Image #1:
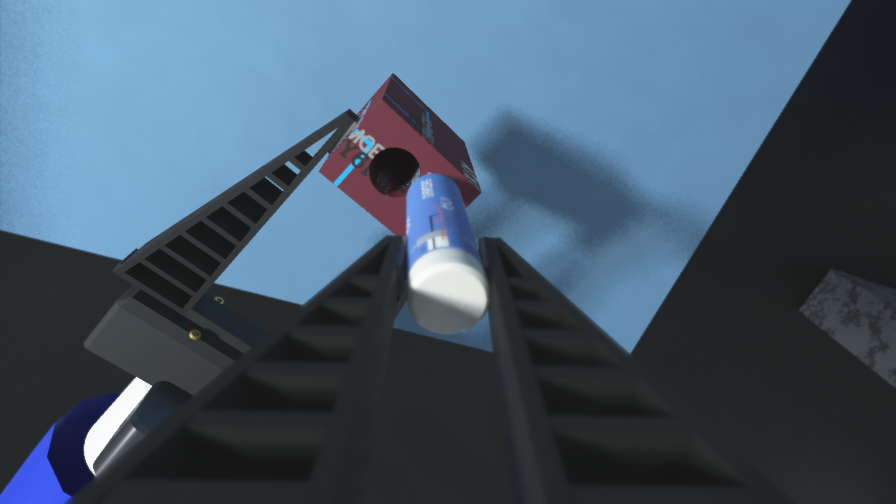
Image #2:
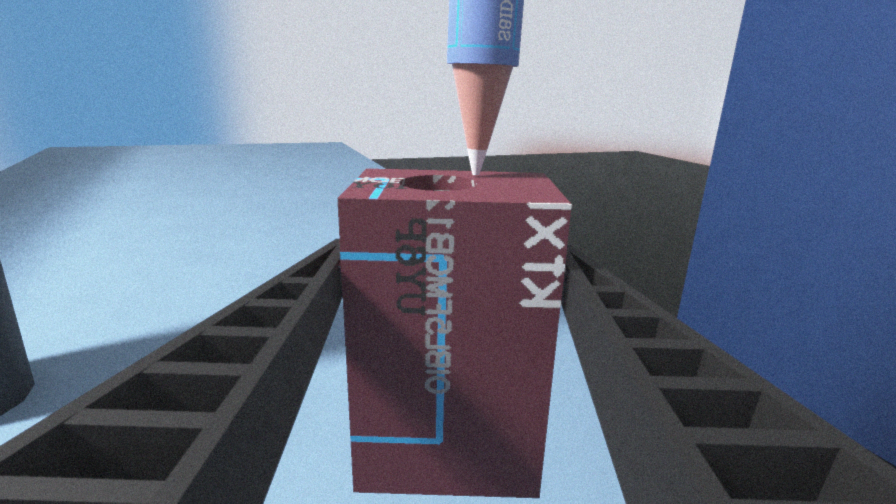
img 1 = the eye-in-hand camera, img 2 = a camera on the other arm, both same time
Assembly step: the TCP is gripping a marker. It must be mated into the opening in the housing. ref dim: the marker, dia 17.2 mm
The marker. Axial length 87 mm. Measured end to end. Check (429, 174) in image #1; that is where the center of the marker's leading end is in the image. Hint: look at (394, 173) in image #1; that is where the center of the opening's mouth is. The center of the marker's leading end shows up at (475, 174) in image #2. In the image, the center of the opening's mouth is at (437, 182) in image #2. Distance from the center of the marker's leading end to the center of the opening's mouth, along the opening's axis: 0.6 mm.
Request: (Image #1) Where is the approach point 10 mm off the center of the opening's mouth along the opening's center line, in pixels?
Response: (393, 181)
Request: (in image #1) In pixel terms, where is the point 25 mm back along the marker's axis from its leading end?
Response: (433, 198)
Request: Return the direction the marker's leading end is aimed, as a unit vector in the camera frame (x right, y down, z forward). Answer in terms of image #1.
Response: [-0.08, -0.44, 0.89]
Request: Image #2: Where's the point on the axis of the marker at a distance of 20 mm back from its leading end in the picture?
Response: (480, 93)
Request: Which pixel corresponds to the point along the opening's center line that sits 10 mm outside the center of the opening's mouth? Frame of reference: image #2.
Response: (438, 140)
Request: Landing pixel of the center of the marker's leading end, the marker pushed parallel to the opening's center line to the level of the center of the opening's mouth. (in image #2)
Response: (475, 176)
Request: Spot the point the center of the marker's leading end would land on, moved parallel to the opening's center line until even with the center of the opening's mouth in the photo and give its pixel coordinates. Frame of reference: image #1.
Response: (429, 174)
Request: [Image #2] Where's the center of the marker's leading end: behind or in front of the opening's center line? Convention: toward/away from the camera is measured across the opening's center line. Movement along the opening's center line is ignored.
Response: Behind
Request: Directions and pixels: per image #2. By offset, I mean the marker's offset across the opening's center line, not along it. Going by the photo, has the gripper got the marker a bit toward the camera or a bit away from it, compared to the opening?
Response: A bit away from the camera, 8.3 mm.
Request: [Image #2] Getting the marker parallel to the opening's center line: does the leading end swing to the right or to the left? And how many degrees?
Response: Right, 1°
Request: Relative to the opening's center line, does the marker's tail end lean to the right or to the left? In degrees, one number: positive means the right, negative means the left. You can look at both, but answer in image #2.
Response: 1
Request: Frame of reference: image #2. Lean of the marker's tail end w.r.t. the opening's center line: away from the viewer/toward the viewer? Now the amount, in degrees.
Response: Away, 1°
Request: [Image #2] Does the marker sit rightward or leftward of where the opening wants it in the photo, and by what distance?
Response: Rightward, 9.4 mm
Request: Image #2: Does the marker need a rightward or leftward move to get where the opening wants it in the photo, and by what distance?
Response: Leftward, 9.4 mm
